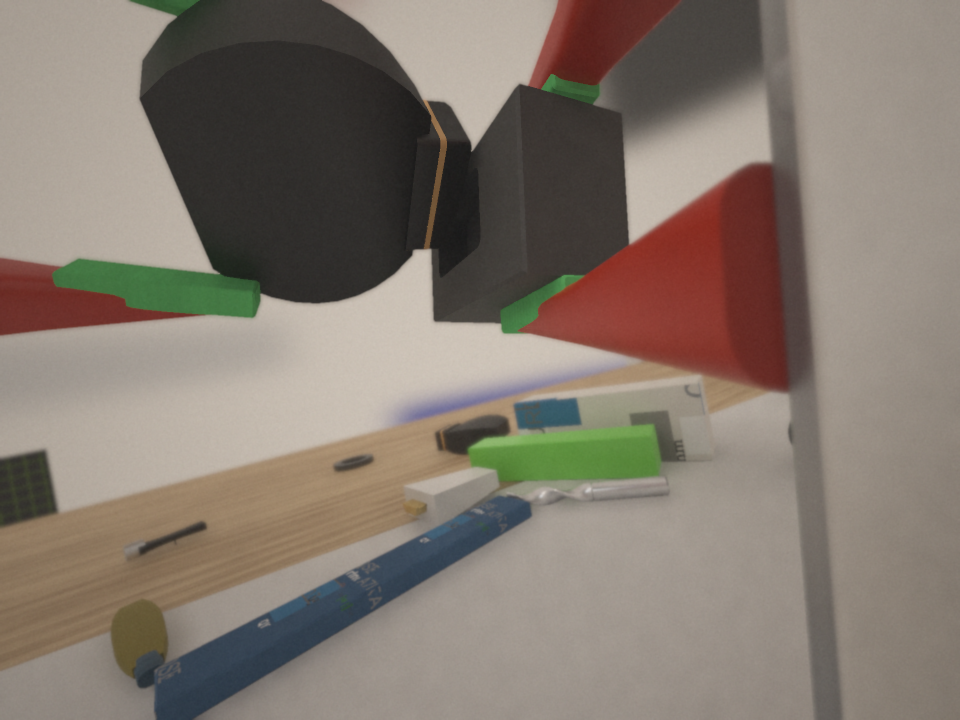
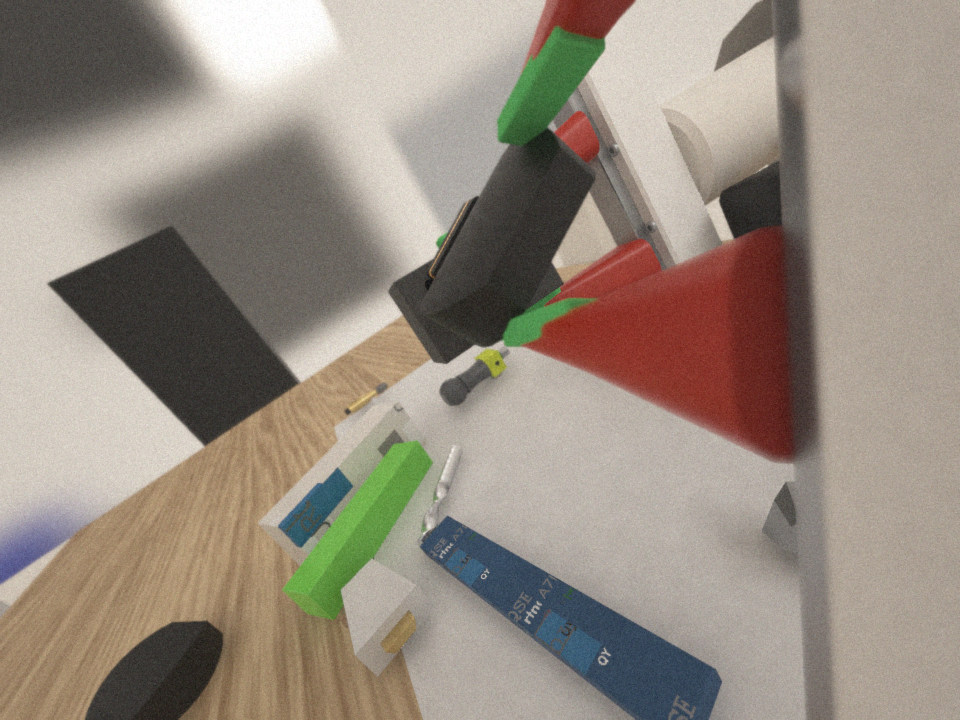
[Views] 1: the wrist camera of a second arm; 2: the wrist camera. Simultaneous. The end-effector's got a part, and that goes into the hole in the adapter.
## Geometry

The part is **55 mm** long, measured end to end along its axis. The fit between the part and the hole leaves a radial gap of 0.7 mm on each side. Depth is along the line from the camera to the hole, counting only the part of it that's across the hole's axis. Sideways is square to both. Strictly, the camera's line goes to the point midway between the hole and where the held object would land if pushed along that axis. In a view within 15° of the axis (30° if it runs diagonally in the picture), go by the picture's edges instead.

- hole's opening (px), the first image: (456, 229)
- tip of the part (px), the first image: (449, 181)
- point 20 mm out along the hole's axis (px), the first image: (374, 219)
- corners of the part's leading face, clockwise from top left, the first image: (449, 103), (473, 144), (449, 247), (432, 207)
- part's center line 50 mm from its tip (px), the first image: (210, 181)
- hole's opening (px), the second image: (470, 282)
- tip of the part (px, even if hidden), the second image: (463, 251)
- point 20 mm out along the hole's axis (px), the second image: (488, 272)
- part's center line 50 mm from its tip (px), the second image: (532, 232)
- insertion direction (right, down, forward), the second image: [-0.31, -0.02, 0.95]
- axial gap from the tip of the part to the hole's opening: 2 mm
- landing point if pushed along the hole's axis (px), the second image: (461, 252)
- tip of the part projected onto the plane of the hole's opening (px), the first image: (458, 182)

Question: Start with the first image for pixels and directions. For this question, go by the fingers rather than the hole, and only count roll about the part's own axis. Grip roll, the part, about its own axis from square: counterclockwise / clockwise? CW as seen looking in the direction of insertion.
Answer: clockwise

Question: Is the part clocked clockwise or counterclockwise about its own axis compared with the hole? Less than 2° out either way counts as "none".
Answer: counterclockwise

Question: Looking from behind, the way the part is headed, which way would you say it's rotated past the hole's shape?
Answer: Counterclockwise.

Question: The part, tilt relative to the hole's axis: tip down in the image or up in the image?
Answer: up

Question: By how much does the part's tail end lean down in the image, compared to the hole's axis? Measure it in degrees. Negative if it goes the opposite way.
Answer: 8
